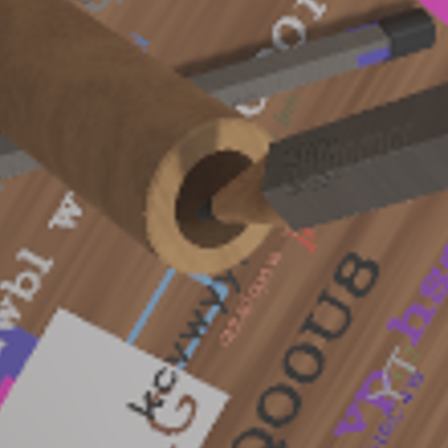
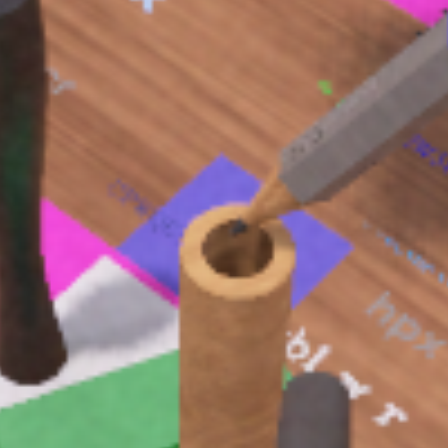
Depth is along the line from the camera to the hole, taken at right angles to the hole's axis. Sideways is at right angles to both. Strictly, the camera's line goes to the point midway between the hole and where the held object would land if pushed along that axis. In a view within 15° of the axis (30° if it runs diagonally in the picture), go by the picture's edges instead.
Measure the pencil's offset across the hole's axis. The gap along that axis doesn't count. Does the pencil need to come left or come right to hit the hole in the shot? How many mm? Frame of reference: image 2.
Right, 0.8 mm

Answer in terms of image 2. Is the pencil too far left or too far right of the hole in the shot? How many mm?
Left, 0.8 mm

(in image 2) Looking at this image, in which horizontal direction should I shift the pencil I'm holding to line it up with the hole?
To the right.

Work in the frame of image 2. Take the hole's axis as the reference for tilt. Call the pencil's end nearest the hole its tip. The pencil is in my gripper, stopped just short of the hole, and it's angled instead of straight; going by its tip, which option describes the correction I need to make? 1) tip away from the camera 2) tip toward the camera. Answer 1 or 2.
2

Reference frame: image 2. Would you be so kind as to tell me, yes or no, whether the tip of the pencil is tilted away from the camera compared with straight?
Yes

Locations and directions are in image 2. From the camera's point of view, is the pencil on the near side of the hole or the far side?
The far side.

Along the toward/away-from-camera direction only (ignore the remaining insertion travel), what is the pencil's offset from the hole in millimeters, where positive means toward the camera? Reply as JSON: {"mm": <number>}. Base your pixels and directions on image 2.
{"mm": -2.6}

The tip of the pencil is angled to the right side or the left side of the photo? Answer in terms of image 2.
It is angled to the left side.
